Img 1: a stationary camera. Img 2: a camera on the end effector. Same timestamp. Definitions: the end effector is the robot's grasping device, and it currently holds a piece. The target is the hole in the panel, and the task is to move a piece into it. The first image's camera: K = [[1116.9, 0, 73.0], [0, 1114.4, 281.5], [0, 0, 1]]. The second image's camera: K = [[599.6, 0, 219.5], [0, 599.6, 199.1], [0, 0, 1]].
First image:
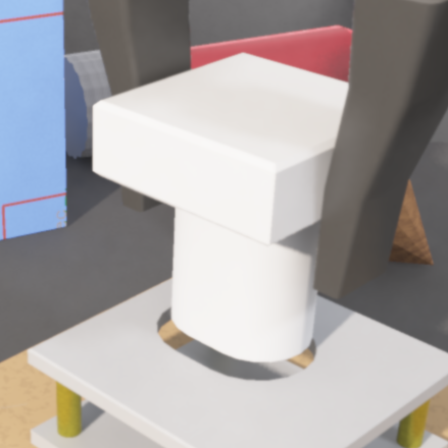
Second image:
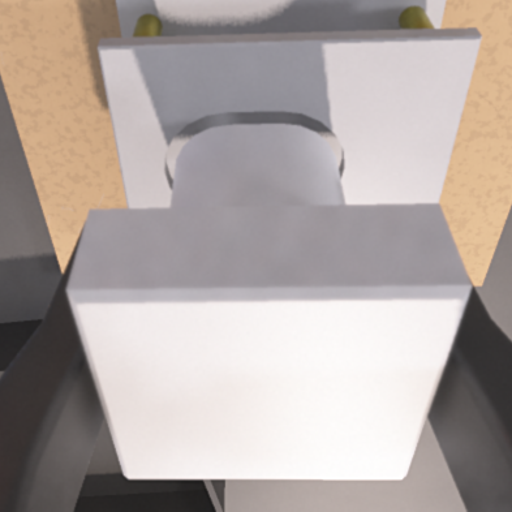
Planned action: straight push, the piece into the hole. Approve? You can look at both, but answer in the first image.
Yes. It's lined up and straight, so guide it straight in.
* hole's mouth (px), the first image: (235, 336)
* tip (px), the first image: (240, 323)
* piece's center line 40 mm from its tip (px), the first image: (254, 131)
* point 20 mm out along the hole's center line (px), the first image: (241, 245)
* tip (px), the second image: (255, 172)
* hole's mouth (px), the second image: (254, 169)
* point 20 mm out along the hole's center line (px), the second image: (257, 247)
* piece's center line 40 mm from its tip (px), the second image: (263, 365)
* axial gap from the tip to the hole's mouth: 2.4 mm
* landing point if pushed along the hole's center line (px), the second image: (255, 164)
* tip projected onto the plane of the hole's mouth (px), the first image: (239, 334)

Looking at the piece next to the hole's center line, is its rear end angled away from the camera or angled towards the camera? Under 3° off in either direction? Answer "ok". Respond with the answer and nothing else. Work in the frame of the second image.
ok

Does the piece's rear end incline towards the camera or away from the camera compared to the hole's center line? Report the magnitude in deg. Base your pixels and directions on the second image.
0°
